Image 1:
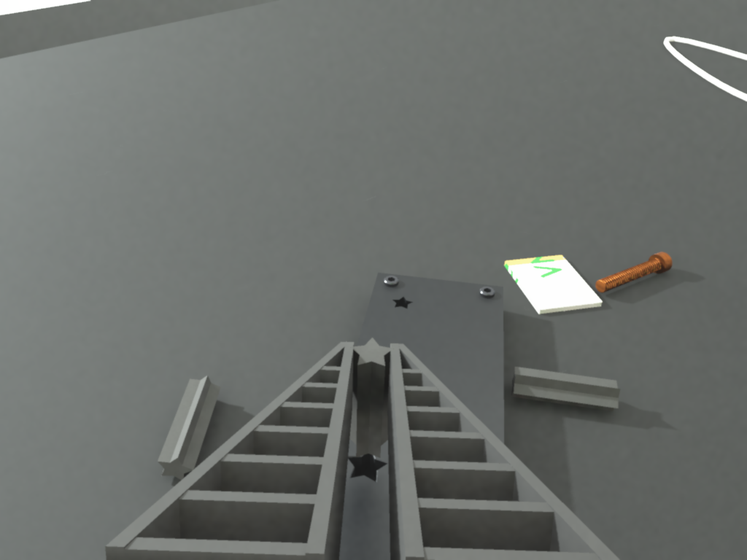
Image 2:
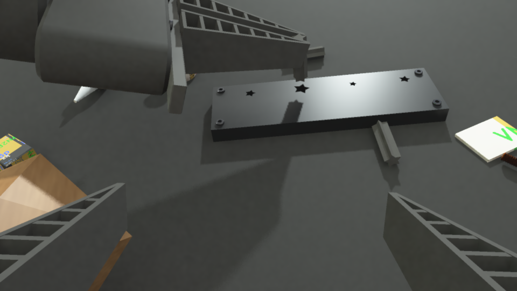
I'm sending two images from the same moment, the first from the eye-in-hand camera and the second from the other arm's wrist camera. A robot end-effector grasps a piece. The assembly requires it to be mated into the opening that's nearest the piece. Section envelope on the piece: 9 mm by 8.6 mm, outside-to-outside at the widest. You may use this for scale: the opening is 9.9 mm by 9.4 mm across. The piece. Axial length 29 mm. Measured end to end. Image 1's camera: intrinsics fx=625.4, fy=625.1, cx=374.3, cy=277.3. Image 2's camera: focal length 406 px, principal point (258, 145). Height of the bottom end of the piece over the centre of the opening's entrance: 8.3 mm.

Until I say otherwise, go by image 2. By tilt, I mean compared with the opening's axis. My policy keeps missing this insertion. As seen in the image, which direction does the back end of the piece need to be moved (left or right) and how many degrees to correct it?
Right, 2 degrees
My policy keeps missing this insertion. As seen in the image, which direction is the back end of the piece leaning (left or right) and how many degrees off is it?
Left, 2 degrees
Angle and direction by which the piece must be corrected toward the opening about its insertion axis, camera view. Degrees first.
8° clockwise
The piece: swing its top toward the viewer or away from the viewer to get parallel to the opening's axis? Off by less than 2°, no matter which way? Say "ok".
ok
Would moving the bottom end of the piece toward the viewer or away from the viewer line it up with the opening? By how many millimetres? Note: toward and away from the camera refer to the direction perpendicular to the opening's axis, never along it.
away, 1 mm
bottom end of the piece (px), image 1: (368, 444)
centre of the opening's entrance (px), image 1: (366, 465)
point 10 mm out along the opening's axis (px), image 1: (367, 437)
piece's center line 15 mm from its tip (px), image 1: (370, 400)
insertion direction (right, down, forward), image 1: [-0.02, 0.83, 0.56]
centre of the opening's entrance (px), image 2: (301, 88)
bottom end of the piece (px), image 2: (300, 78)
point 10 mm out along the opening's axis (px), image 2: (301, 75)
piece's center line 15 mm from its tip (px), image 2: (299, 58)
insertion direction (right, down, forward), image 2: [0.08, 0.72, 0.69]
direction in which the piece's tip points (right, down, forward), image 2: [0.11, 0.71, 0.69]
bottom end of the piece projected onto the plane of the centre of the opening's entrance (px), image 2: (300, 89)
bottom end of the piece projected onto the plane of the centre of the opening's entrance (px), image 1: (368, 467)
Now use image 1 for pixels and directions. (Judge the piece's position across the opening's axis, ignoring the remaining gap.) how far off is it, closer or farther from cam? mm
closer, 1 mm
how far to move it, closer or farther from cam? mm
farther, 1 mm
